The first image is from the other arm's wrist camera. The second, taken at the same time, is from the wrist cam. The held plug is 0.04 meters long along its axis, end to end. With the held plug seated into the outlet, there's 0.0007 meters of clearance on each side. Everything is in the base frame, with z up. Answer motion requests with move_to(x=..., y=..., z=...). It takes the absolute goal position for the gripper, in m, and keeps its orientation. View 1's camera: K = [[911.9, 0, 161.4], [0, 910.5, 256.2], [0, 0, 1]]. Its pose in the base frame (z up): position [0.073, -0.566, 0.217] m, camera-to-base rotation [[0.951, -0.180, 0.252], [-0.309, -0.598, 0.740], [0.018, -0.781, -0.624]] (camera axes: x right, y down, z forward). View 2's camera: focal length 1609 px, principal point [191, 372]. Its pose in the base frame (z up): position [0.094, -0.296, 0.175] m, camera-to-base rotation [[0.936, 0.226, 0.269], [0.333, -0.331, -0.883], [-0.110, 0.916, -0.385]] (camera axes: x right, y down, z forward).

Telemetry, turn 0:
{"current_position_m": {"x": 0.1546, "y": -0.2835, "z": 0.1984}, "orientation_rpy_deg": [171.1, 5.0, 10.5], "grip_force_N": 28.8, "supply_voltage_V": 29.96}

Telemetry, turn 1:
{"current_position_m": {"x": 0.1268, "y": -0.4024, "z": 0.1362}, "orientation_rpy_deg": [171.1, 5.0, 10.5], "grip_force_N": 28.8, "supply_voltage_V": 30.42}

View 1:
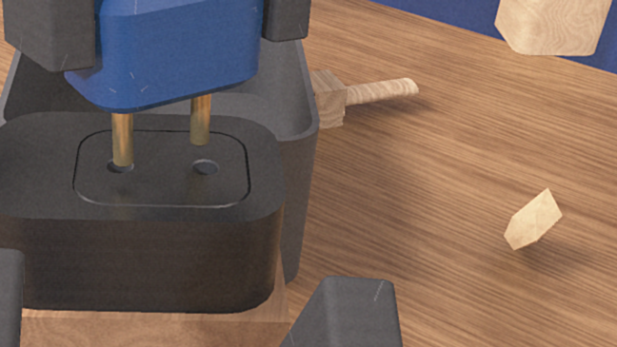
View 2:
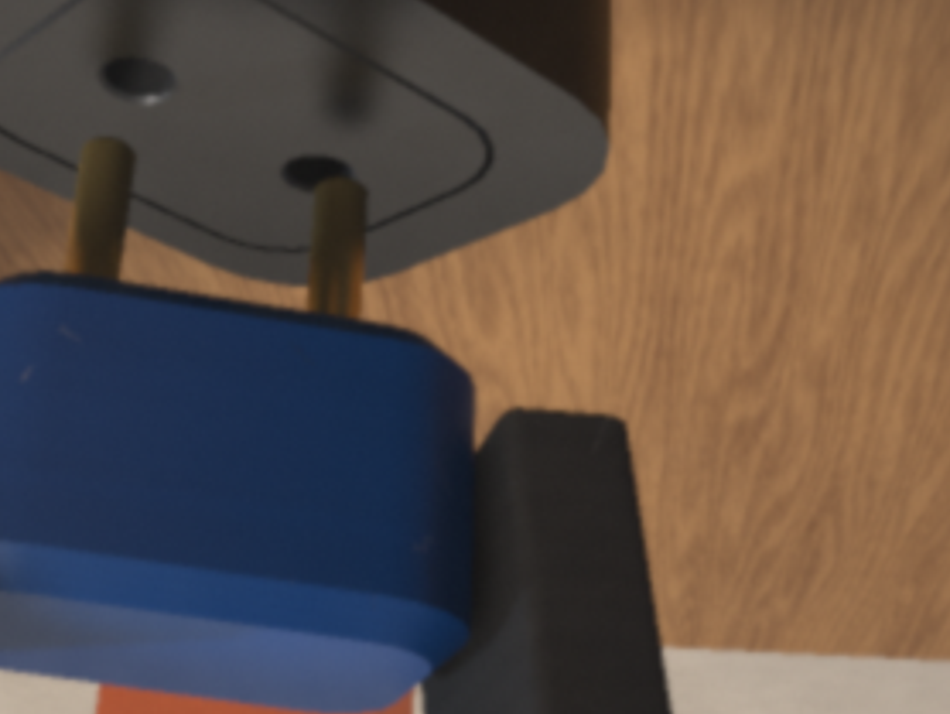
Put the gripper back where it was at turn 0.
move_to(x=0.1546, y=-0.2835, z=0.1984)
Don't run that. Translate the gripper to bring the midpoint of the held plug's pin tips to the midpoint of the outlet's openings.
move_to(x=0.1269, y=-0.4023, z=0.1326)
